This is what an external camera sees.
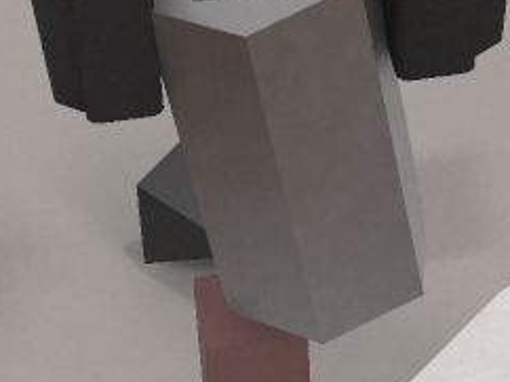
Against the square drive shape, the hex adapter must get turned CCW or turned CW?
CCW
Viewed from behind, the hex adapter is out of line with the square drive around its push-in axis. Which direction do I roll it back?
Counterclockwise
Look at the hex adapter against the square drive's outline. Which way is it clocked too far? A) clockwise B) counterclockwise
A
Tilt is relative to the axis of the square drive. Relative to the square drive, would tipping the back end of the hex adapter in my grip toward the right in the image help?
Yes
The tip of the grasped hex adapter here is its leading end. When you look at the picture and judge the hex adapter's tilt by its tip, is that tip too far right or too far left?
The tip is too far right.
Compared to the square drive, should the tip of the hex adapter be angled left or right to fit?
Left.
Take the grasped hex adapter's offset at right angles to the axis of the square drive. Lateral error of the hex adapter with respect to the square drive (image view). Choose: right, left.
Right
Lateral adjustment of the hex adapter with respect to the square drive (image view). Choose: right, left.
Left
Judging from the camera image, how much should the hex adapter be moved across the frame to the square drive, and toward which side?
7 mm toward the left
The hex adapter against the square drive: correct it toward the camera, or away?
toward the camera
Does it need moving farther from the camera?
No.
